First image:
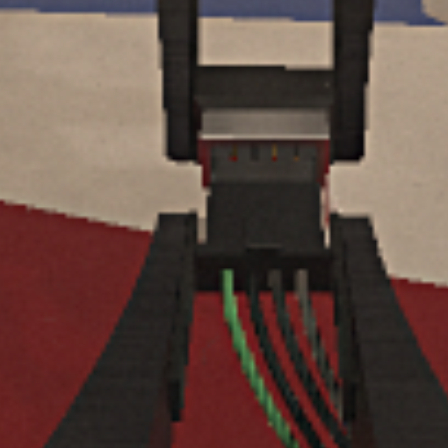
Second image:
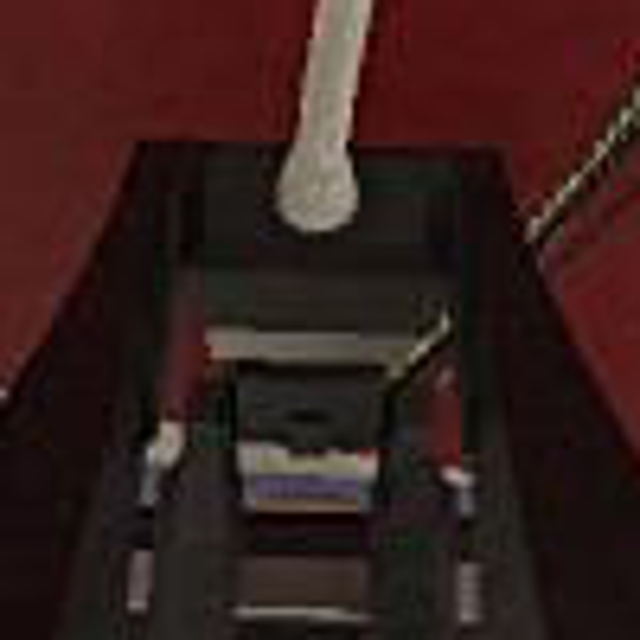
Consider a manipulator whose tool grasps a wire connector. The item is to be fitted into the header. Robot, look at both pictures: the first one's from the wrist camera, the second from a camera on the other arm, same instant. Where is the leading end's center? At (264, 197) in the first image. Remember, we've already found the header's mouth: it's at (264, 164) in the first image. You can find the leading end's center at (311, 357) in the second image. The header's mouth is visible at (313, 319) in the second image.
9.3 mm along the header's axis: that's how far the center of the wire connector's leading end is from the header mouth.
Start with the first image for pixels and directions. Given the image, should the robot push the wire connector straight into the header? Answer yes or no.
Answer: Yes. It's lined up and straight, so guide it straight in.
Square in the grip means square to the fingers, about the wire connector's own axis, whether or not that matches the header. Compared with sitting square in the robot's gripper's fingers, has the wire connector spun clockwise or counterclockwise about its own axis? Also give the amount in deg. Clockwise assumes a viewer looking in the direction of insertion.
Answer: 0°
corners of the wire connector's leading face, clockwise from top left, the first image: (208, 179), (320, 180), (318, 214), (209, 214)
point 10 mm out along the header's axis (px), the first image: (264, 199)
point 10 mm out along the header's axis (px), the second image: (311, 360)
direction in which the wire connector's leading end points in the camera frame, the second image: [-0.02, -0.62, -0.79]
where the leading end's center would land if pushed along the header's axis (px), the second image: (312, 318)
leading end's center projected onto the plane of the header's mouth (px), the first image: (264, 164)
